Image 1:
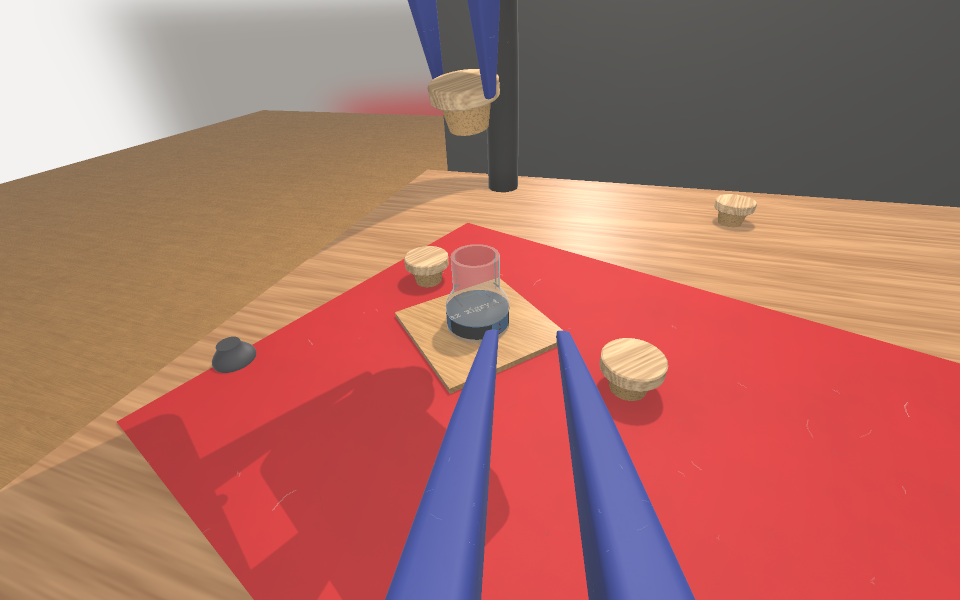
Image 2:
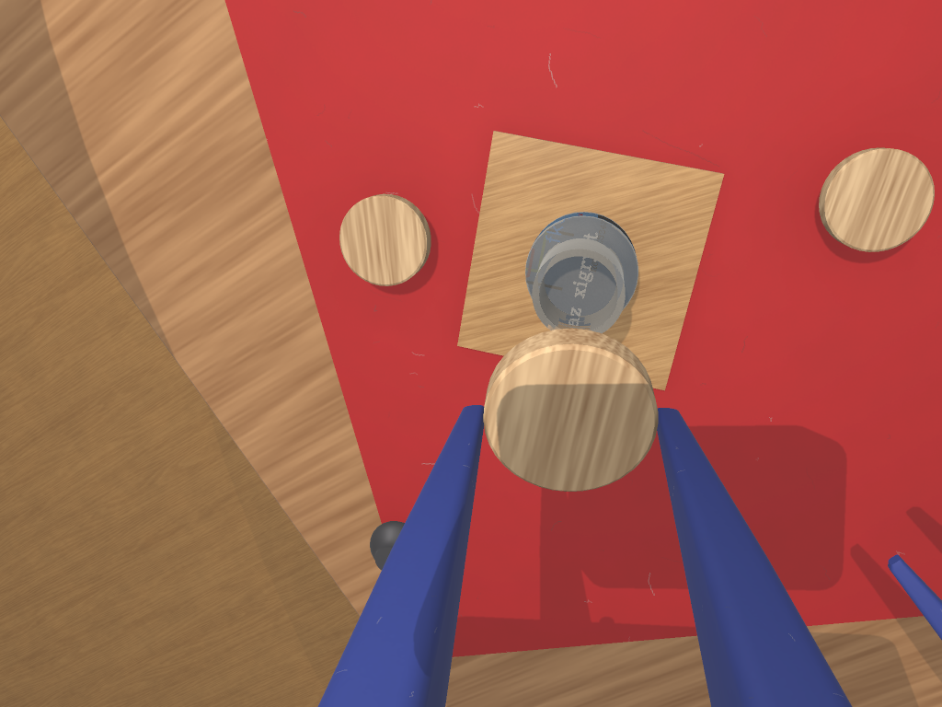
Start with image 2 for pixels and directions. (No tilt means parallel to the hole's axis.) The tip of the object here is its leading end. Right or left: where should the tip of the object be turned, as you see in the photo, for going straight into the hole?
right
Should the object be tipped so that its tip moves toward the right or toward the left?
Its tip should move toward the right.
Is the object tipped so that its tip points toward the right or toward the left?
Its tip points toward the left.
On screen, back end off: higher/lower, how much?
Lower, 10°
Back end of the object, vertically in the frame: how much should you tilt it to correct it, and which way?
10°, up
